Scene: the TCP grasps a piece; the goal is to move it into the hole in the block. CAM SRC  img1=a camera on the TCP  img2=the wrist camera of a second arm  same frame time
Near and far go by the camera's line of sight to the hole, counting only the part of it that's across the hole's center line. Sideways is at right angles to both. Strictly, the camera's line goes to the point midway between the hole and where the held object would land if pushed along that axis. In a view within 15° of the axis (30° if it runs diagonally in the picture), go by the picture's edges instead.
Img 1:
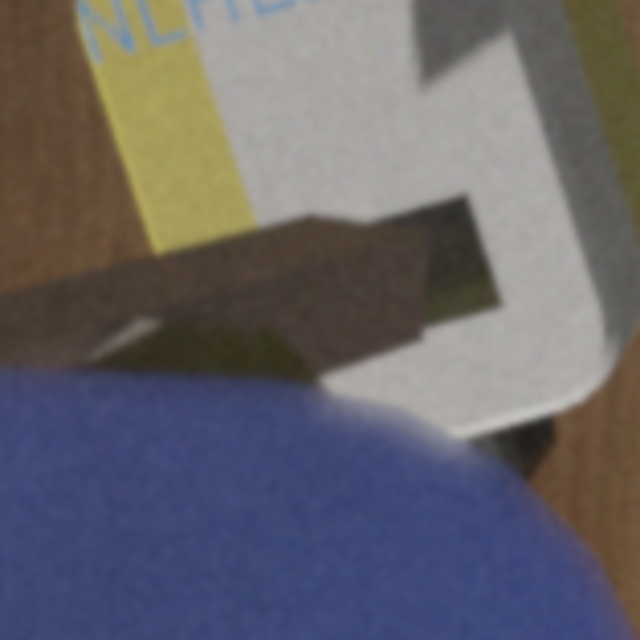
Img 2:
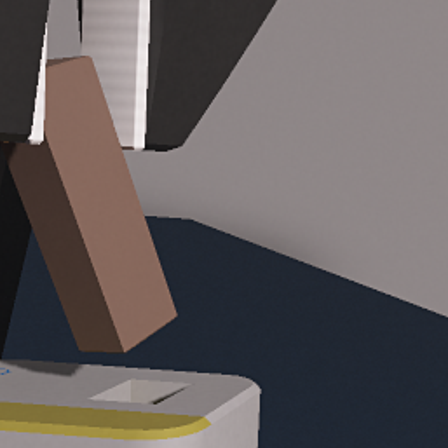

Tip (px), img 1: [370, 275]
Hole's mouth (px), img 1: [411, 271]
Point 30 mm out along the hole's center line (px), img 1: [143, 531]
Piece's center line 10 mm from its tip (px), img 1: [220, 321]
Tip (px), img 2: [130, 334]
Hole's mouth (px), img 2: [143, 391]
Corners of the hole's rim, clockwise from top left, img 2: [87, 399], [131, 379], [194, 383], [156, 404]
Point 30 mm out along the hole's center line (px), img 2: [155, 88]
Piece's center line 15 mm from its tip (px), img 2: [79, 193]
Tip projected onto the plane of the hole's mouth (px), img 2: [128, 388]
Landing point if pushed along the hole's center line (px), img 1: [408, 239]
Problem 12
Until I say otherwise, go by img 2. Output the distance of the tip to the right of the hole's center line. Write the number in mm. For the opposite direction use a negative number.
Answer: -1.4
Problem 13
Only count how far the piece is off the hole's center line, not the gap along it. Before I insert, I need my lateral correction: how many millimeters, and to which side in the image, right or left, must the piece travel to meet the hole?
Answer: 1.4 mm, right
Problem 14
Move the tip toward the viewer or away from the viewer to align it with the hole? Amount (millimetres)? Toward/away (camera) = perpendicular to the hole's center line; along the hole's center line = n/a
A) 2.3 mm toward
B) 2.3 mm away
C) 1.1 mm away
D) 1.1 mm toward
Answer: D
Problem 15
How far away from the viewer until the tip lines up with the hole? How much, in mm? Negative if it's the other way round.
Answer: -1.1
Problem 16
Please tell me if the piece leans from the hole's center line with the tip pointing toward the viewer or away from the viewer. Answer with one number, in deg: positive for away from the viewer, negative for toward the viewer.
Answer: 11.6
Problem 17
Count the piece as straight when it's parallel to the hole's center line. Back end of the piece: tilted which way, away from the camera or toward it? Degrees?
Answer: Toward the camera, 11.6°
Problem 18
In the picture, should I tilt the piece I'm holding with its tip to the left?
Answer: Yes
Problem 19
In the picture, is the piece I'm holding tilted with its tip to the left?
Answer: No
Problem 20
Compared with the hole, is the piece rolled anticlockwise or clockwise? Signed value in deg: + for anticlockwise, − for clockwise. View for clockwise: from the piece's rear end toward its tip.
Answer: -17.6
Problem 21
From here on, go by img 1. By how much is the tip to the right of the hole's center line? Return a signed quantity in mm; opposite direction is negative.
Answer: -0.1
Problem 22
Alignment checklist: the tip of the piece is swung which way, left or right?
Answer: right
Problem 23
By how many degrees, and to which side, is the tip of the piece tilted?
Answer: 20.5° to the right
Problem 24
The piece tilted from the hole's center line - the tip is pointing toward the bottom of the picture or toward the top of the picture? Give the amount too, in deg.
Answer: 6.2 deg down
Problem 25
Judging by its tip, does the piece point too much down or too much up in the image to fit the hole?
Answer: down
